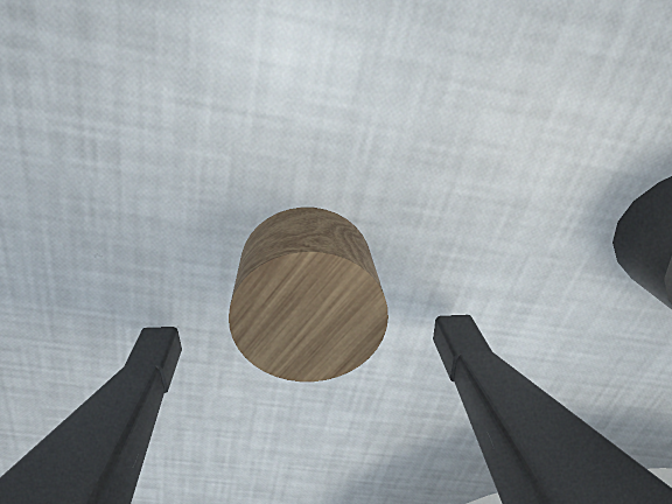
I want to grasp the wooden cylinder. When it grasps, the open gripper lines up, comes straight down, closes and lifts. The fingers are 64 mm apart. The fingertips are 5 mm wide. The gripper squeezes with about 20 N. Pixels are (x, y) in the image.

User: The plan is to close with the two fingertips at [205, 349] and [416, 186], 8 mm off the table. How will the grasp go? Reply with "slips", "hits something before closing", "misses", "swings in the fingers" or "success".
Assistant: success
